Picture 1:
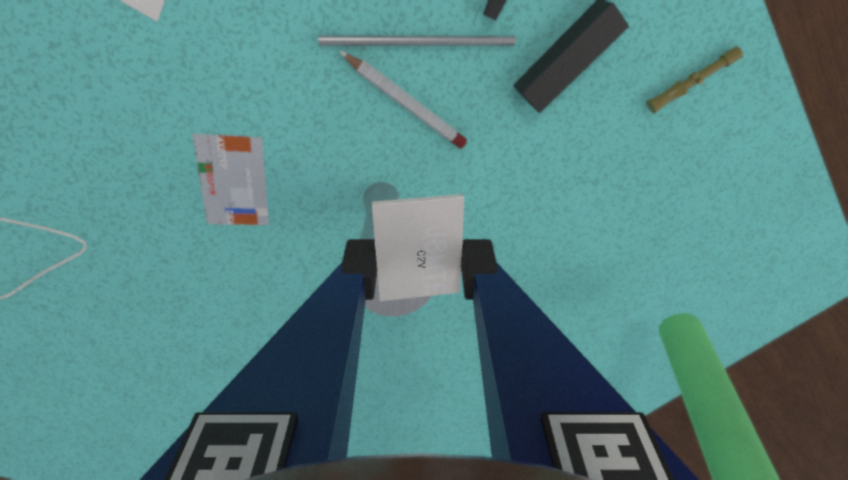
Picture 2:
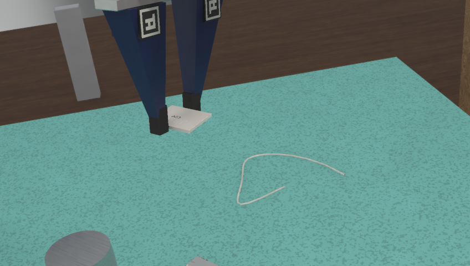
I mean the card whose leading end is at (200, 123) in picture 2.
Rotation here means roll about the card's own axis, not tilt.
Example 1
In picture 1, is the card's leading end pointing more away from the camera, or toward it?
Toward

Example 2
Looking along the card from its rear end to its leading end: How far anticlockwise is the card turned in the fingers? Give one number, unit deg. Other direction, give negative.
-9

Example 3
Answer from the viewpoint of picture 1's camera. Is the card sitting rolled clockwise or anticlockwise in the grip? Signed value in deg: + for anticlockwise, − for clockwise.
9

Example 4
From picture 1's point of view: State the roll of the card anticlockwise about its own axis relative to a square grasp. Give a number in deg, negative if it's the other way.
9
